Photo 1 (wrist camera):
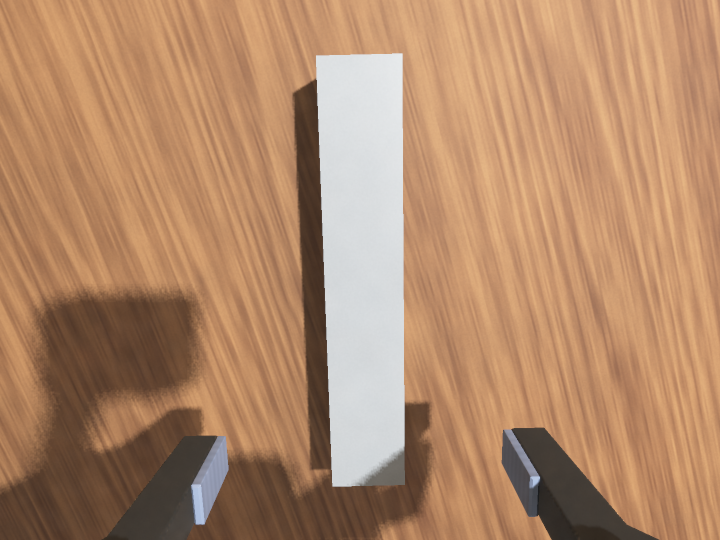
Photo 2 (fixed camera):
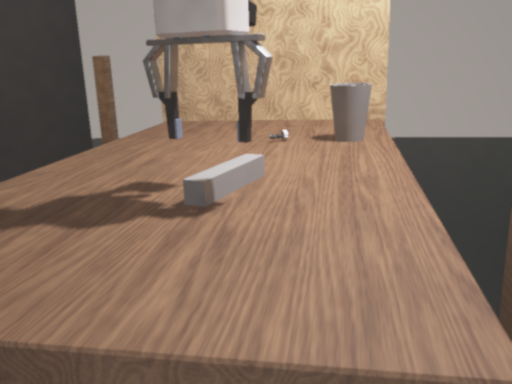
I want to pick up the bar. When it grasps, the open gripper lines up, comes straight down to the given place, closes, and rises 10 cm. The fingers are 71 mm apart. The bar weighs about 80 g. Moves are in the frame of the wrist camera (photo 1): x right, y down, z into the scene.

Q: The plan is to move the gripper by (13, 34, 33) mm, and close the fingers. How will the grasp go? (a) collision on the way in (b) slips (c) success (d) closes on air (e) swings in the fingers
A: d

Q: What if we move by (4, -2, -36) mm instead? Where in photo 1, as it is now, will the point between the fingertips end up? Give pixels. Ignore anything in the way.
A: (385, 511)

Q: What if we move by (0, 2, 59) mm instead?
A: (363, 396)

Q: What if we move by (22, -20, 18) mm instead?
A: (438, 358)

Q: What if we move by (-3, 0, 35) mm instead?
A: (354, 409)

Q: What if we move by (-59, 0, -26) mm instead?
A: (77, 496)

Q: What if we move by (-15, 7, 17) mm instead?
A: (313, 449)
